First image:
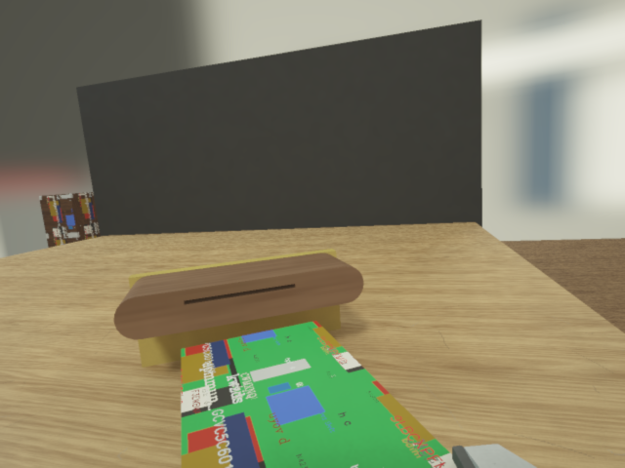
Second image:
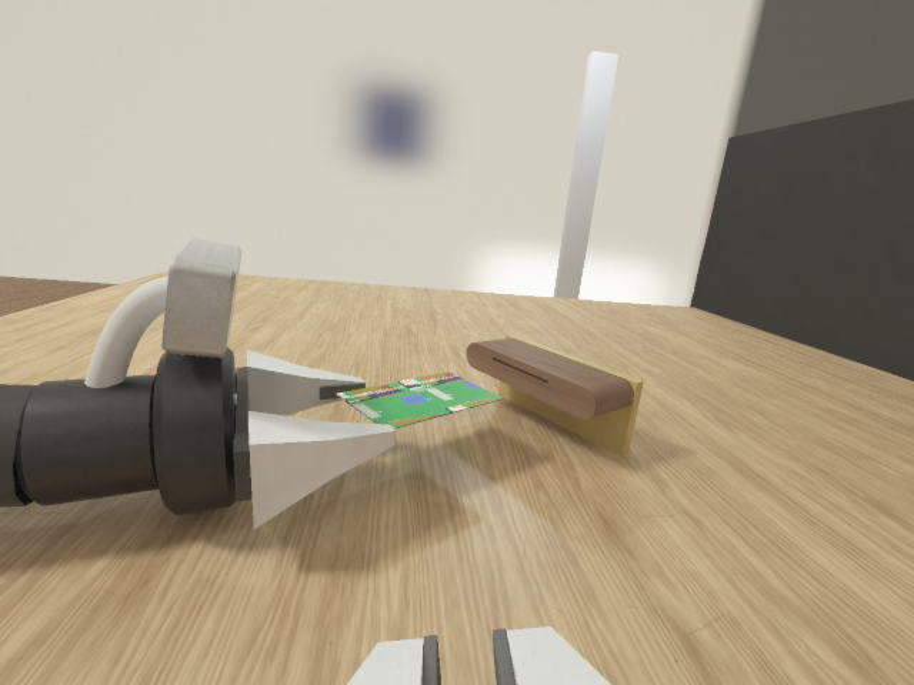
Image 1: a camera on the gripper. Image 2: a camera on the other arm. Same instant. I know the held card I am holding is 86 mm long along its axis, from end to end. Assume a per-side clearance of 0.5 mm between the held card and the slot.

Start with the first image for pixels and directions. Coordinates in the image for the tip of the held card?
[252, 334]
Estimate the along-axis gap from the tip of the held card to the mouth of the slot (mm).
39.9 mm
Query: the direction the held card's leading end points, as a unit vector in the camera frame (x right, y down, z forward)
[-0.34, -0.12, 0.93]
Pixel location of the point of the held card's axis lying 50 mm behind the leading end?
[286, 404]
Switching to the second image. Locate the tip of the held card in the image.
[474, 384]
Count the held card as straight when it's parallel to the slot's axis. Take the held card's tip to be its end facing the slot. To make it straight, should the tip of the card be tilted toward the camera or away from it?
The tip should be tilted 3° toward the camera.
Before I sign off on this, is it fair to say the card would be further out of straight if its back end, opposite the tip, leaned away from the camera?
No
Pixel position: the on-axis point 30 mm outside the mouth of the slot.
[487, 375]
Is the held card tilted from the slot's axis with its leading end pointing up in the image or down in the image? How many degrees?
up, 1°
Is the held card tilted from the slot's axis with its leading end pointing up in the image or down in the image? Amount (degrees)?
up, 1°
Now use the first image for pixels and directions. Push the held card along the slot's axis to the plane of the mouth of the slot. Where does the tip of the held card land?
[242, 304]
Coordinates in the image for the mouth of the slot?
[241, 293]
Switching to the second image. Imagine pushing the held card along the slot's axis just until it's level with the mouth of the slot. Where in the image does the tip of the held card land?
[517, 376]
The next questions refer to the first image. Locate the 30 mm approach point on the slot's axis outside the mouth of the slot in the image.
[249, 313]
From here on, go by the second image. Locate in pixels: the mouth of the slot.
[518, 369]
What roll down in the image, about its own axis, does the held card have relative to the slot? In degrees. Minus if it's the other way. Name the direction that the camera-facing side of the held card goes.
0
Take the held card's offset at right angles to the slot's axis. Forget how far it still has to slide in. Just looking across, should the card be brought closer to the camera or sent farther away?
closer
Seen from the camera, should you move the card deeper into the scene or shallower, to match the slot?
Shallower
